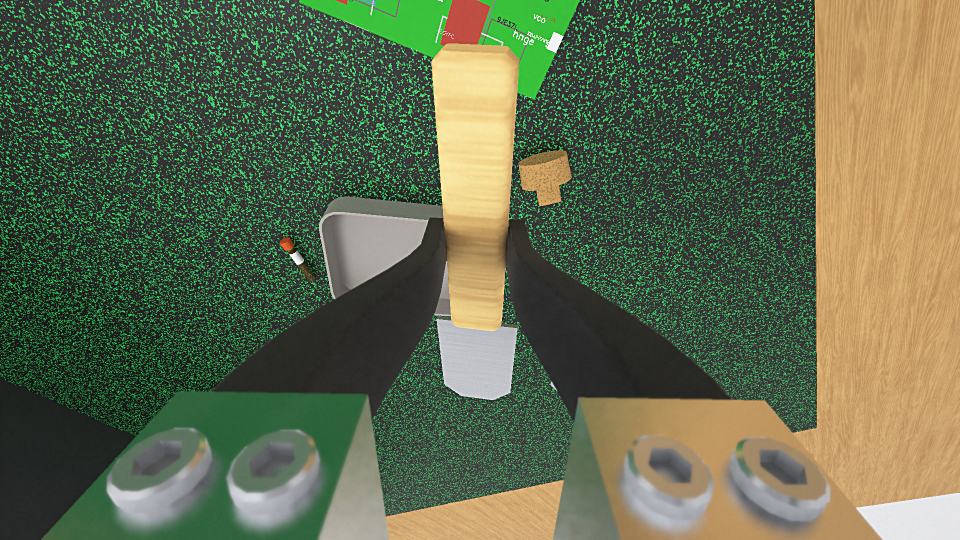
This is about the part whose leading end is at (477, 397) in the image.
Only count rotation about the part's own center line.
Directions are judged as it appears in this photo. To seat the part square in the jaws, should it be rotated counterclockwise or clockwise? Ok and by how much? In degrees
8° counterclockwise
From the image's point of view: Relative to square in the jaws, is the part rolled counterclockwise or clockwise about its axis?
Clockwise
